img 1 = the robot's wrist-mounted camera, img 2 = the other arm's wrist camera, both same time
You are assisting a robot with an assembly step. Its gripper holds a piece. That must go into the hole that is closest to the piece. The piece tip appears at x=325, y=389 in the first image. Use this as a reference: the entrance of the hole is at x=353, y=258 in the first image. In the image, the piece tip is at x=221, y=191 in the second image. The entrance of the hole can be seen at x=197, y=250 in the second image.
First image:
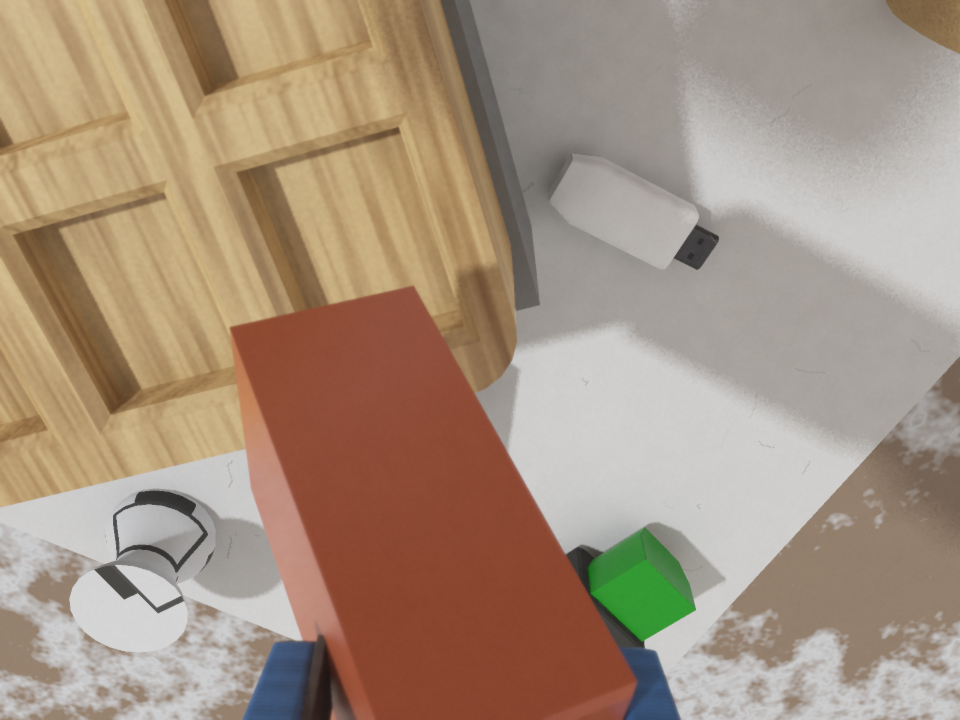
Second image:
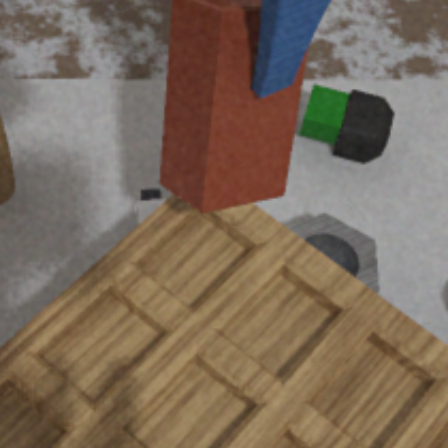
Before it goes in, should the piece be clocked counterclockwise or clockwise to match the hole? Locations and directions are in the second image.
counterclockwise
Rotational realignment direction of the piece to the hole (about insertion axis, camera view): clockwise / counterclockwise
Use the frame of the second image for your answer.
counterclockwise
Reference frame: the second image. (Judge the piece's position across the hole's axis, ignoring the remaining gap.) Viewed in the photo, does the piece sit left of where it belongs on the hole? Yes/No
No
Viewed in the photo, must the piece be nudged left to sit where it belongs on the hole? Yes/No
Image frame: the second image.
Yes
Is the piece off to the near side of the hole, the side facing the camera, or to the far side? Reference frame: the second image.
far
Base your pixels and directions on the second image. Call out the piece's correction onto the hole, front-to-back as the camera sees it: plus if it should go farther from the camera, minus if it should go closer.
-3.2 mm
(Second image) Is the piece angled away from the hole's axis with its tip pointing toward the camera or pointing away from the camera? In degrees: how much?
29.9° toward
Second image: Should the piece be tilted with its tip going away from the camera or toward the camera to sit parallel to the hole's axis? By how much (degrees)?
29.9° away
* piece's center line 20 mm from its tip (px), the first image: x=383, y=520
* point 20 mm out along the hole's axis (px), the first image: x=334, y=324
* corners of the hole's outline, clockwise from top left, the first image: x=232, y=177, x=397, y=131, x=463, y=333, x=313, y=370
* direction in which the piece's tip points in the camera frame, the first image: [-0.40, -0.68, 0.61]
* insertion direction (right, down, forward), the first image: [0.00, -0.49, 0.87]
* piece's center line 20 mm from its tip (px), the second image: x=229, y=122
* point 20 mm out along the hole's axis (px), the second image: x=202, y=211
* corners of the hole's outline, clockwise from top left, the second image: x=134, y=259, x=201, y=198, x=257, y=241, x=192, y=304
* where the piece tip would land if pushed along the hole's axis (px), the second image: x=212, y=243
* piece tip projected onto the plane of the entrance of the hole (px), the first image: x=351, y=293
